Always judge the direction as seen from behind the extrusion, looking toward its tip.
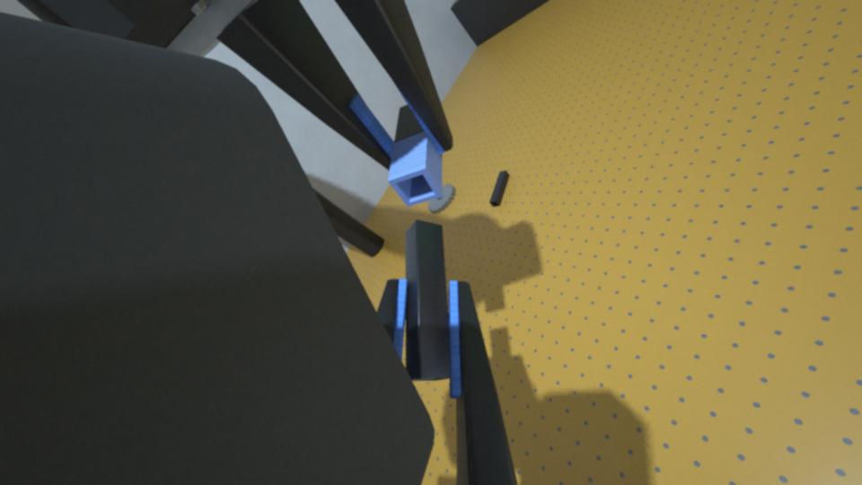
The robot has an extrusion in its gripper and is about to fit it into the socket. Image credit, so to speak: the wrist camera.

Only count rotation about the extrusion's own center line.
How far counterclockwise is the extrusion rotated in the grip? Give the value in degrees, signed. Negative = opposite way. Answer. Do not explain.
-25
